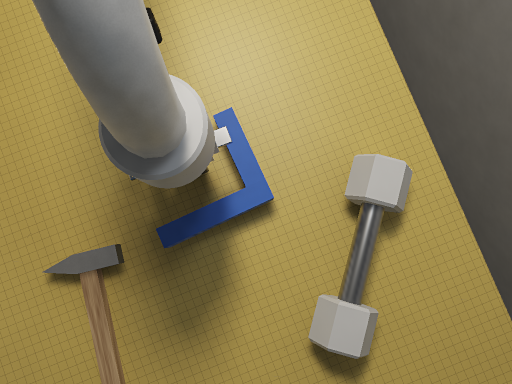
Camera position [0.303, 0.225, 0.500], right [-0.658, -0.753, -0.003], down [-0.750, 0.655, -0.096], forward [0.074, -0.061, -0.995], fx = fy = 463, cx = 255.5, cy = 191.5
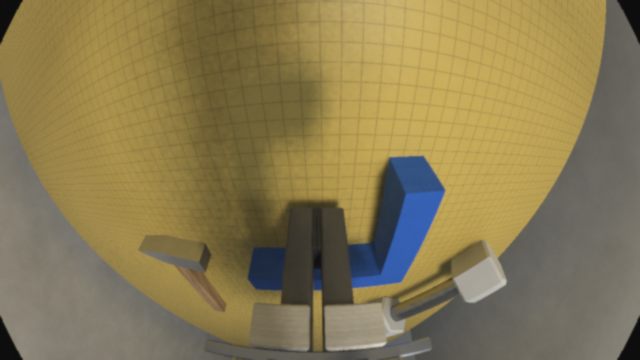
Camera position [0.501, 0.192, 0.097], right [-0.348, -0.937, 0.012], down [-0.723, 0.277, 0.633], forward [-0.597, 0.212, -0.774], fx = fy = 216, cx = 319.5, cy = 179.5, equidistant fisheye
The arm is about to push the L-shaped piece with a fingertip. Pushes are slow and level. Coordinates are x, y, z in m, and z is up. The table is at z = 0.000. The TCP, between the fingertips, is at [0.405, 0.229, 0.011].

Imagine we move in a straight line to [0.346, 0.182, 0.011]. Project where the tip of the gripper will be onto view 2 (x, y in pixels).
[398, 248]

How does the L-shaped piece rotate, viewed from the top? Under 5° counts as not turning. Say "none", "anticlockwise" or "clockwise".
clockwise

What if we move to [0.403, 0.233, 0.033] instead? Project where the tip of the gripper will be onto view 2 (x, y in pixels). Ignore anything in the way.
[311, 254]
